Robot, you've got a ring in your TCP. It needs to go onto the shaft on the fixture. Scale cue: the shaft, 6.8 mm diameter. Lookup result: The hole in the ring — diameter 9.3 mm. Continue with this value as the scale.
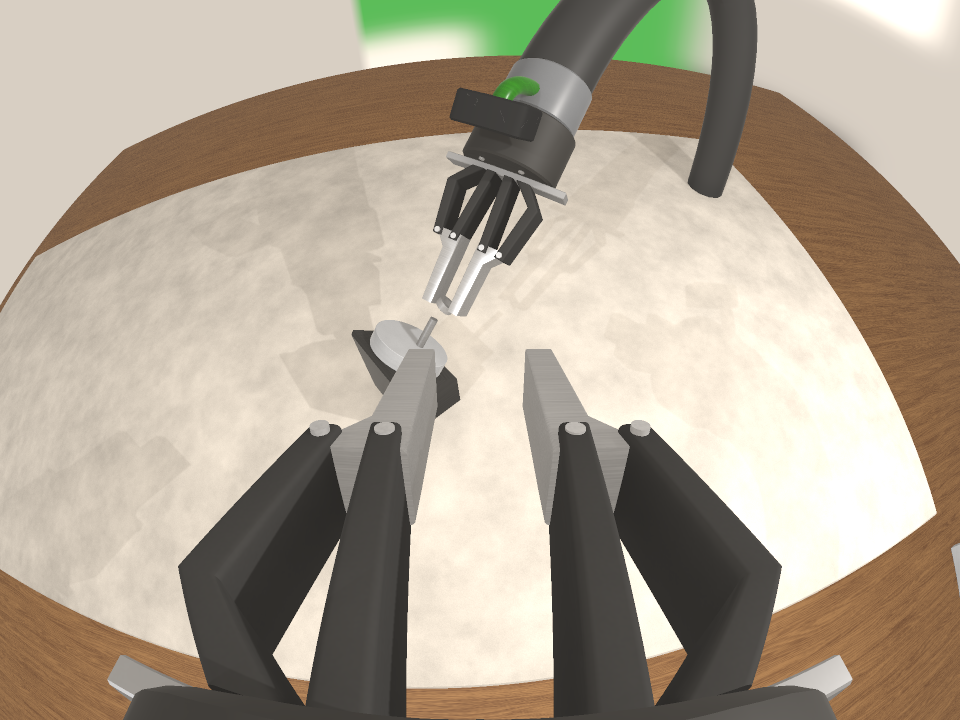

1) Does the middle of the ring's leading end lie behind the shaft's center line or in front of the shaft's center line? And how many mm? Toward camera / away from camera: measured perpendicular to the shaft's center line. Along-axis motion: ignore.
Can't tell exactly from this view: somewhere between 2.0 mm behind and 13.0 mm behind. A closer look or another angle would help.

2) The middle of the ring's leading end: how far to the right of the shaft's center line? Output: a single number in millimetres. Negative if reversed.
2.0

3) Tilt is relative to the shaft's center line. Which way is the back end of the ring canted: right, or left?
It's canted right.

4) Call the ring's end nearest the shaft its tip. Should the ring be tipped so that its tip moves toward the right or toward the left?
Its tip should move toward the right.

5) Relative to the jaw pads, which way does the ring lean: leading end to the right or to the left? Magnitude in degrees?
Hard to tell from this view: probably between 47.0 degrees left and 13.0 degrees left. I'd look again from closer, or from another side.

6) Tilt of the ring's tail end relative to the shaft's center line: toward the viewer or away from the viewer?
toward

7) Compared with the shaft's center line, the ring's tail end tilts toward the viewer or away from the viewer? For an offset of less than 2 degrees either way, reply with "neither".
toward
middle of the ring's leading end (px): (443, 307)
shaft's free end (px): (434, 319)
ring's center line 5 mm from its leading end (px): (447, 303)
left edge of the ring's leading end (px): (436, 300)
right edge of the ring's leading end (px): (450, 314)
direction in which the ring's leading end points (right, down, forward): [-0.70, 0.58, 0.42]
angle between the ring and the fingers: 27.3 degrees
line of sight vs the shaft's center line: 69.9 degrees
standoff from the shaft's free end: 10.8 mm
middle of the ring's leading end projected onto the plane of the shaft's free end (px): (437, 318)
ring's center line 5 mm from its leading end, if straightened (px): (446, 302)
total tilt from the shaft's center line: 17.4 degrees
